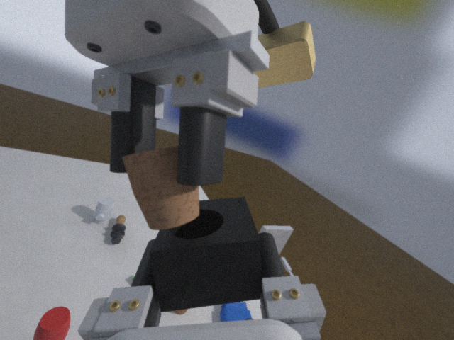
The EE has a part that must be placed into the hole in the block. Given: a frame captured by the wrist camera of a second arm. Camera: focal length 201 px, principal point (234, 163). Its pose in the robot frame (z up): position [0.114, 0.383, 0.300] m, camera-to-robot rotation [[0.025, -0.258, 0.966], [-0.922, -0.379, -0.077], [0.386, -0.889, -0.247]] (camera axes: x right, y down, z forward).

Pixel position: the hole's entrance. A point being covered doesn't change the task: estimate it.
(196, 222)
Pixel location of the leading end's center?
(175, 219)
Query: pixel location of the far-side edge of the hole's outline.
(194, 210)
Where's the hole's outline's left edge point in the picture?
(168, 227)
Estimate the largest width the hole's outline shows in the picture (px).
56 px
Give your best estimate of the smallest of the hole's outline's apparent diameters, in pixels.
28 px
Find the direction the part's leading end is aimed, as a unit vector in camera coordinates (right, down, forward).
[0.19, 0.98, 0.08]
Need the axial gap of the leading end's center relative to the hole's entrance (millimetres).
9.6 mm
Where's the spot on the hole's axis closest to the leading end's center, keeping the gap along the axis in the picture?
(195, 206)
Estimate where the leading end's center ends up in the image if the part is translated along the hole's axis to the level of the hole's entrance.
(177, 236)
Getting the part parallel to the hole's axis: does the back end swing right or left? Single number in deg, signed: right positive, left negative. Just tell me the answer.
5
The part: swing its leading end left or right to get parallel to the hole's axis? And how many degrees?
Left, 5°
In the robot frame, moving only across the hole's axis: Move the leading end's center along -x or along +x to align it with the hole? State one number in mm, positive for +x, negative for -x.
12.8
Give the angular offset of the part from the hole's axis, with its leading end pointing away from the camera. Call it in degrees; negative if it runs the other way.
-12
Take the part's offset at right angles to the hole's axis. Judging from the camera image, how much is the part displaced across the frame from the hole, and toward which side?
10.3 mm toward the left
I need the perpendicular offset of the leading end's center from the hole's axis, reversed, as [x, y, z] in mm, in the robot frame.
[12.8, -6.1, 2.9]
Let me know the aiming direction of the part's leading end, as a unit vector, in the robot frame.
[-0.17, -0.55, -0.82]
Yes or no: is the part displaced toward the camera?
Yes
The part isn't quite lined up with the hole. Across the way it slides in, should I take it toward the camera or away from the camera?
away
